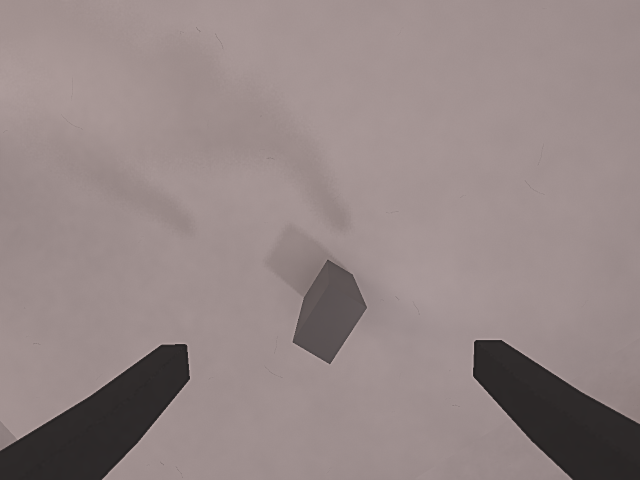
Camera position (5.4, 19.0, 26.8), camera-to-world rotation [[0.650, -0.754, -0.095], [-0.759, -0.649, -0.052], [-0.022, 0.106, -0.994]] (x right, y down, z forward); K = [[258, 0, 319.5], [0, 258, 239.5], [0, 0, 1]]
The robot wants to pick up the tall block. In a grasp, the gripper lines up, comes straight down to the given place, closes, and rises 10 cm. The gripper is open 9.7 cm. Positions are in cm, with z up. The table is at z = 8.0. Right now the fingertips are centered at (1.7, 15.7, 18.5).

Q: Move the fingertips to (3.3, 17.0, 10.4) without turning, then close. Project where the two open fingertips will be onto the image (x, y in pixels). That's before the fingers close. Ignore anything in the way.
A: (253, 259) and (404, 256)

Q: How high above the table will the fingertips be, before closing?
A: 2.4 cm

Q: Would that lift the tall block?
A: No.
